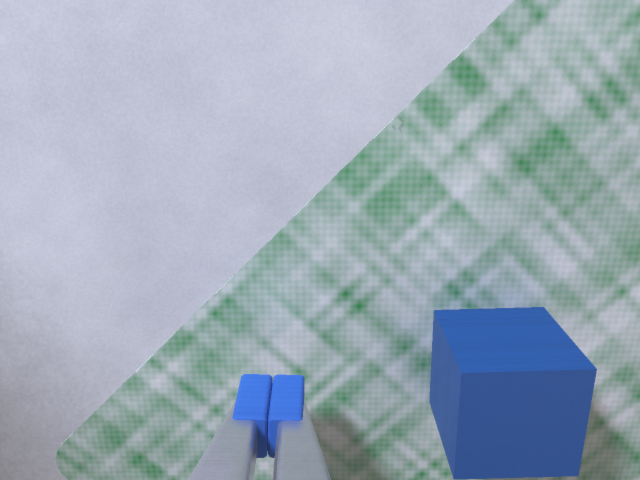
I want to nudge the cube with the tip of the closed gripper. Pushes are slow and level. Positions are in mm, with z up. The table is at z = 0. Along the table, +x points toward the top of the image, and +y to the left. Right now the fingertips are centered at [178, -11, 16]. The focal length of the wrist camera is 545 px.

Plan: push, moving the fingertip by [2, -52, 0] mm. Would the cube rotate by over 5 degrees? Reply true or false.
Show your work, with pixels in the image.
The push goes from [273, 392] to [456, 385].
In the image, it goes mostly right.
The center of mass is at [501, 387].
The push's line passes through the center of mass.
Pushing right, through the center of mass, slides it with almost no turn.
Answer: false
